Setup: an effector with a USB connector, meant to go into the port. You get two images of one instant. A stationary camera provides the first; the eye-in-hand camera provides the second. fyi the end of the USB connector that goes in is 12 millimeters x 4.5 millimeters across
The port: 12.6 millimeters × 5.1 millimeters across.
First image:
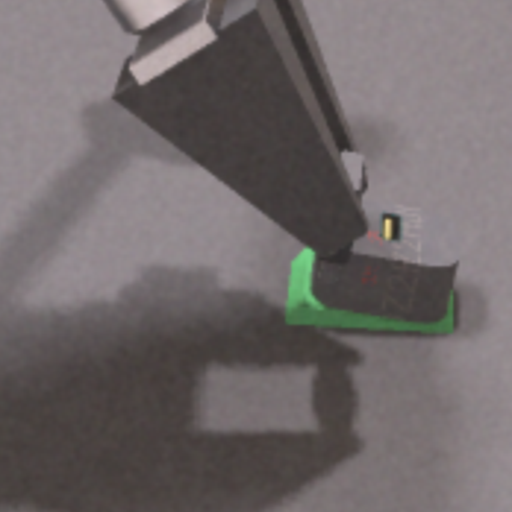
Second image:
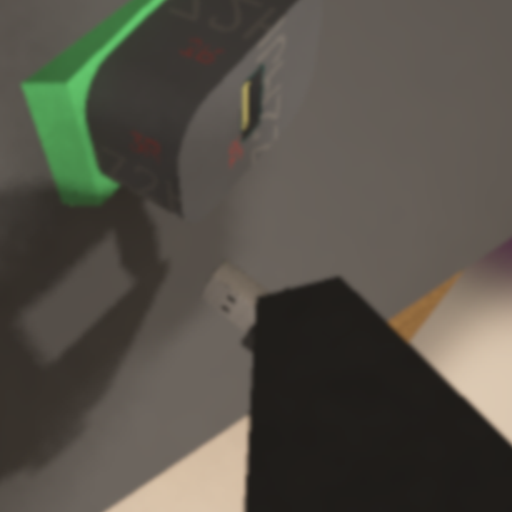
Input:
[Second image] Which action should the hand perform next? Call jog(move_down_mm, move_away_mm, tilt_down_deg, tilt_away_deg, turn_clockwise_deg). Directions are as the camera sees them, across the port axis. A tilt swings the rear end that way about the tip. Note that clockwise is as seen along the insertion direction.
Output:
jog(-30.0, -14.9, -9, -13, 0)
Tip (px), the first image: (329, 266)
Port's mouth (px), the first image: (391, 227)
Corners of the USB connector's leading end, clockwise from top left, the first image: (323, 247), (339, 250), (335, 285), (318, 282)
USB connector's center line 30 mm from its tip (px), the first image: (345, 193)
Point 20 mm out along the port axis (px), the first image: (404, 167)
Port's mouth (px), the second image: (252, 105)
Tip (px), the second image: (212, 278)
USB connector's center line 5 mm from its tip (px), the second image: (232, 293)
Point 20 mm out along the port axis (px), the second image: (363, 151)
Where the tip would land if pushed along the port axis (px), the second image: (197, 269)
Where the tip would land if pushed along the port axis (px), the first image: (326, 276)
